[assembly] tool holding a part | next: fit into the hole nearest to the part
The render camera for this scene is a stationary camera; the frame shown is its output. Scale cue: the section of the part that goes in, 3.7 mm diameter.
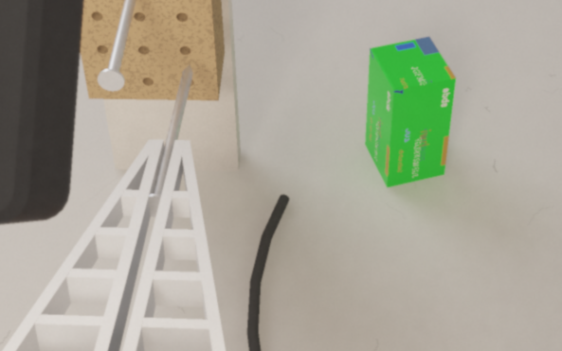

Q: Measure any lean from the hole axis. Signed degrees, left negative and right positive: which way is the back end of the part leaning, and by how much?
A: -2°
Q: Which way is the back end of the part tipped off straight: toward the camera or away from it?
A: The back end is tipped toward the camera.
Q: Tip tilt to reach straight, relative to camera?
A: 8° toward the camera.
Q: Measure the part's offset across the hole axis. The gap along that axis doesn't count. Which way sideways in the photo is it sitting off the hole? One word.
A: right
